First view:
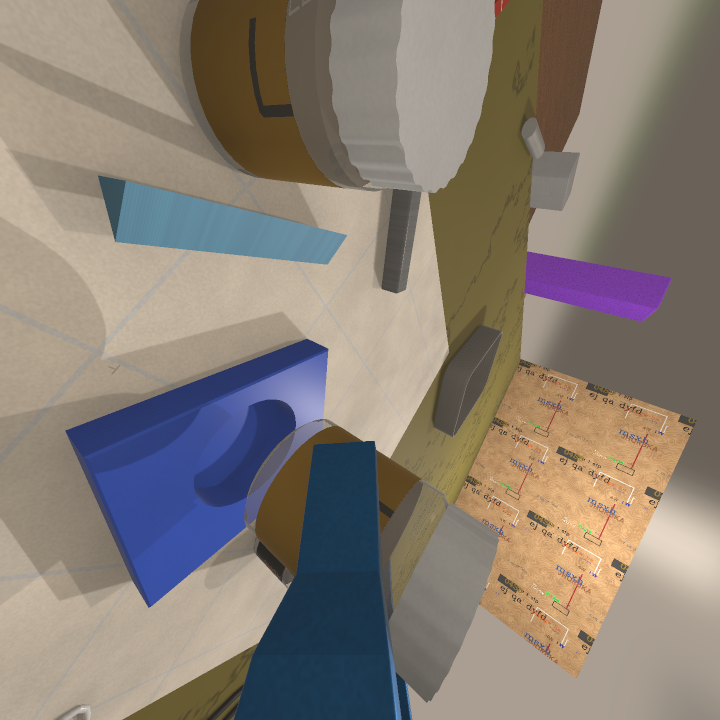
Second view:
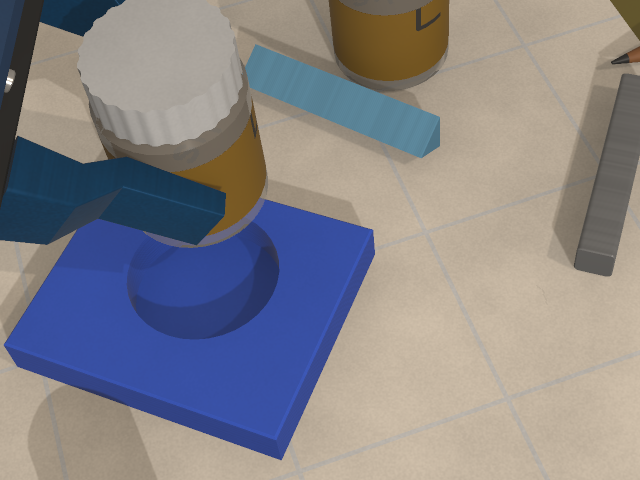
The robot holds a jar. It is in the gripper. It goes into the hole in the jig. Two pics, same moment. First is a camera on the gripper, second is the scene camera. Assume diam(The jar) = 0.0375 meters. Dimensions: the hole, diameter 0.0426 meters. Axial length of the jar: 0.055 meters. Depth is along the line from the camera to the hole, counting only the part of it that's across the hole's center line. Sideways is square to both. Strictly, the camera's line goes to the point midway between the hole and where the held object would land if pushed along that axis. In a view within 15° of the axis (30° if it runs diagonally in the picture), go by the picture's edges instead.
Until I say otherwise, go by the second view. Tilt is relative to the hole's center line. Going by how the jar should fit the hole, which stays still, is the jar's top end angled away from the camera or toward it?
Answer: The top end is angled 3 degrees toward the camera.
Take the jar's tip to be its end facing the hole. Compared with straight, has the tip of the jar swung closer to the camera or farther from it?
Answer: farther
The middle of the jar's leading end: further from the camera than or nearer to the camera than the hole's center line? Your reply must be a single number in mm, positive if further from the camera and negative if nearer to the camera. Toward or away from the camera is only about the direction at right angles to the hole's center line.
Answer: +9.1
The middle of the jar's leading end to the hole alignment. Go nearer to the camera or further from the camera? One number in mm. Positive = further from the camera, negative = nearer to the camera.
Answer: -9.1
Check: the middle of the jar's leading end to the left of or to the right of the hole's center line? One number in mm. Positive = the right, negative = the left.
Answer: +5.1
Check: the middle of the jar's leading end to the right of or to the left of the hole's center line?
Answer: Right
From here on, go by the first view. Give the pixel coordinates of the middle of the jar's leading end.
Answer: (292, 470)
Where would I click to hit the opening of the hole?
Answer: (252, 452)
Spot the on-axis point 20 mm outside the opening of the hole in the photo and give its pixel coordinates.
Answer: (289, 483)
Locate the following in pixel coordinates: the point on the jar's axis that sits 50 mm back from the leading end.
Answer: (443, 590)
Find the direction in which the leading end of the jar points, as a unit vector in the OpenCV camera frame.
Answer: [-0.80, -0.39, 0.46]
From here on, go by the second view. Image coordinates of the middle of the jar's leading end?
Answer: (198, 191)
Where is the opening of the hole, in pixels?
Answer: (202, 272)
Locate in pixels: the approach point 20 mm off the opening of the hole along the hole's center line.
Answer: (189, 230)
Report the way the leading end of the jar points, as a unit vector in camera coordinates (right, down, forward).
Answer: [0.08, 0.54, 0.84]
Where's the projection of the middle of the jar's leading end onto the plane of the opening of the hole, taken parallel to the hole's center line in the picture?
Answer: (212, 242)
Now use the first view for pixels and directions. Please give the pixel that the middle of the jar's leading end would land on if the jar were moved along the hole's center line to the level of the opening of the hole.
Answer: (246, 433)
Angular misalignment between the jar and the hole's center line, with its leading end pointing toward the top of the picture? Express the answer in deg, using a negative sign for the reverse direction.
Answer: 0
